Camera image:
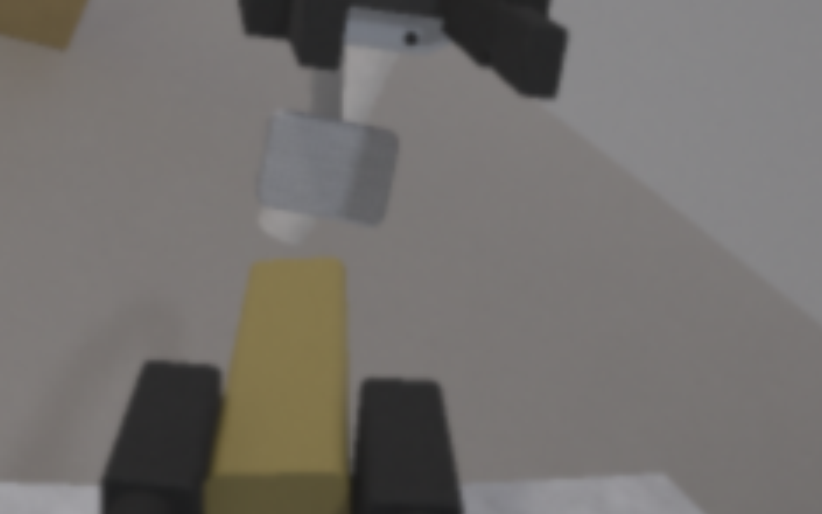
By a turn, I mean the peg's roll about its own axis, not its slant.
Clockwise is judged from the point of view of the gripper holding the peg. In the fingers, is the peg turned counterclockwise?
Yes
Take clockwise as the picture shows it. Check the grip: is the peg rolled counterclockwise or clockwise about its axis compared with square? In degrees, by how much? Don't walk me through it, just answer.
Counterclockwise, 7.2°
